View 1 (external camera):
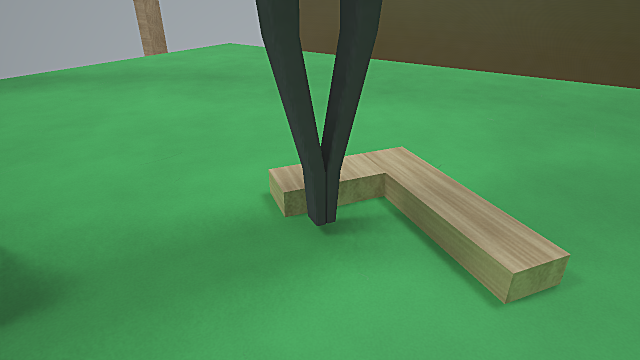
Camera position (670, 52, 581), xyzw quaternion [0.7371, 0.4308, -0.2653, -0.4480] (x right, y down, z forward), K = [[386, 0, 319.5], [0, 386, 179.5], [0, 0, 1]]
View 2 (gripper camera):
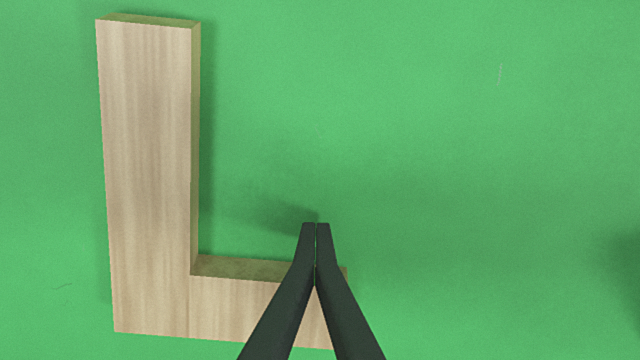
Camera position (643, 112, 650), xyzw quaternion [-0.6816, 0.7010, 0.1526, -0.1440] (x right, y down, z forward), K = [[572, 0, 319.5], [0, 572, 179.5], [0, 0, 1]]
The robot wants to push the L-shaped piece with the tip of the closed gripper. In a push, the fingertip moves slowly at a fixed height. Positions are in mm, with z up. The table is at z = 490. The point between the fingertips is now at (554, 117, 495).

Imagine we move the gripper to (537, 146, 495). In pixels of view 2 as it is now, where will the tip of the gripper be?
(229, 285)

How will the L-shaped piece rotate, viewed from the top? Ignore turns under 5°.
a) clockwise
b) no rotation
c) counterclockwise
a

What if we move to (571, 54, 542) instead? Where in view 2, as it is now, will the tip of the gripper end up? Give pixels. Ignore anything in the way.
(595, 268)

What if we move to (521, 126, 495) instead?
(293, 323)
